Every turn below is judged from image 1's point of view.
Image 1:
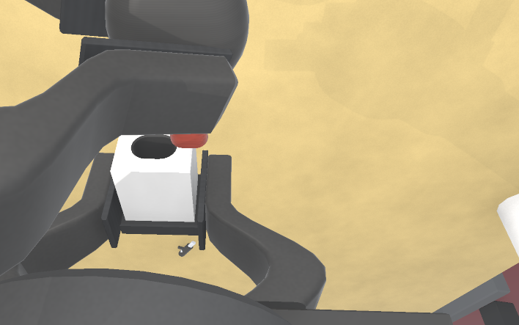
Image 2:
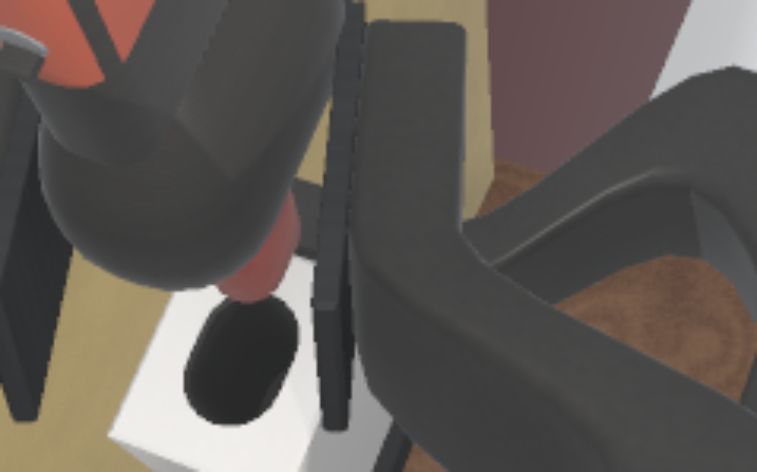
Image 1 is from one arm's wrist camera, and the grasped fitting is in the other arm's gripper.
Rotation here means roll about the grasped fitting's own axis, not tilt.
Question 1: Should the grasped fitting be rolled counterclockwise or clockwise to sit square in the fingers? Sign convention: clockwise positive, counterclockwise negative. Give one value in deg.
-19
